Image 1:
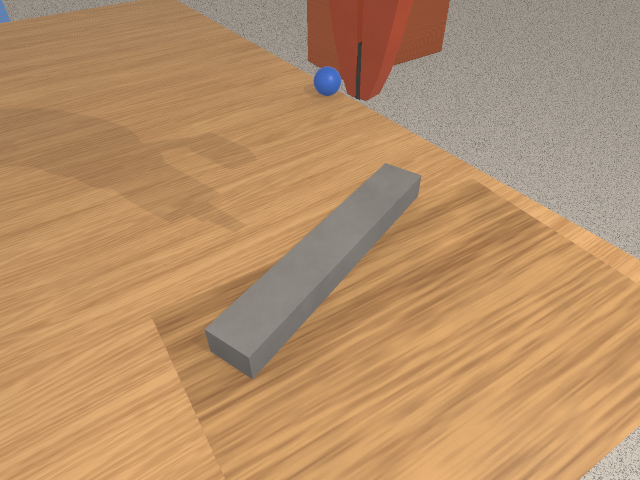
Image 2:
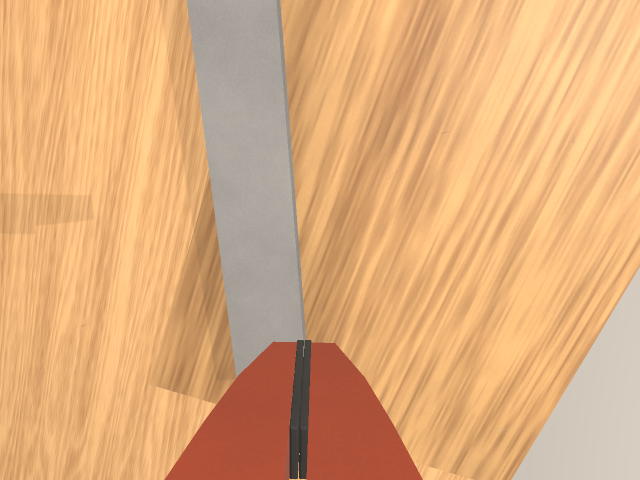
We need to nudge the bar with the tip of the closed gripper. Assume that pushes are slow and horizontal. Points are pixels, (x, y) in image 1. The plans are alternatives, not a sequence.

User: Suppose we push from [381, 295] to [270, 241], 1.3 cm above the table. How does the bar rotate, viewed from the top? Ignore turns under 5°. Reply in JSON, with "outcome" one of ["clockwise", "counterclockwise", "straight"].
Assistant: {"outcome": "clockwise"}

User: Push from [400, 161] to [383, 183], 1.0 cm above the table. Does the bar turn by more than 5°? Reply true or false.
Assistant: false
